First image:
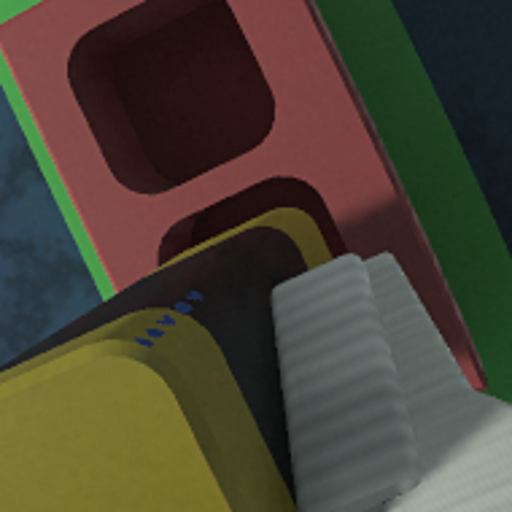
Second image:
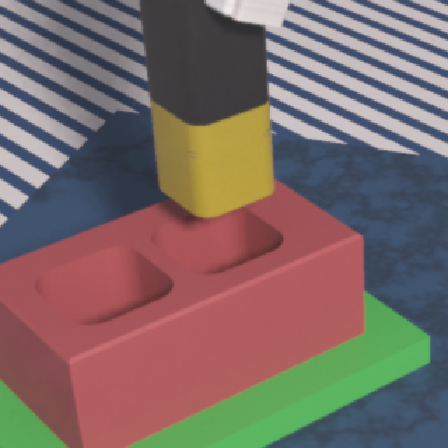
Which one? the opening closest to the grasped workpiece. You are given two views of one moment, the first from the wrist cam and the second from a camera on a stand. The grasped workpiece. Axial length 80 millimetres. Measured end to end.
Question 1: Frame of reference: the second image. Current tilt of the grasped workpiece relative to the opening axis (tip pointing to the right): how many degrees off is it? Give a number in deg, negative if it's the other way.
0
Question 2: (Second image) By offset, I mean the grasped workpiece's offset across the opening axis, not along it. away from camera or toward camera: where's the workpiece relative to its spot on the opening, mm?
away from camera, 1.9 mm
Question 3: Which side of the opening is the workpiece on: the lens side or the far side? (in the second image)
the far side
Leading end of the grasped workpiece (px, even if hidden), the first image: [264, 304]
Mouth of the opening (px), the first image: [261, 282]
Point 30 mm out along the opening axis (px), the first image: [227, 323]
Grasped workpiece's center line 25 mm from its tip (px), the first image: [232, 347]
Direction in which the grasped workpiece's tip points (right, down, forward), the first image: [0.20, -0.14, 0.97]
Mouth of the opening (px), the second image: [217, 238]
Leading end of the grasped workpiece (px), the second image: [216, 189]
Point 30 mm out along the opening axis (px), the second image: [206, 120]
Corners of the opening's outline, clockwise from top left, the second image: [140, 234], [231, 198], [294, 241], [201, 281]
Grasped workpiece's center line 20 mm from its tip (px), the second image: [210, 109]
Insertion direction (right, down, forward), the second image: [0.00, 0.81, 0.59]
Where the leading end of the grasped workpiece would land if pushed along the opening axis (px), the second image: [220, 233]
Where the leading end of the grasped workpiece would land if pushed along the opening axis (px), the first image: [274, 290]
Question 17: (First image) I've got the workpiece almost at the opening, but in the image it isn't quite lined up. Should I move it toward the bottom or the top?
top
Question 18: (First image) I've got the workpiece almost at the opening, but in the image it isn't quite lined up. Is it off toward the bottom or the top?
bottom
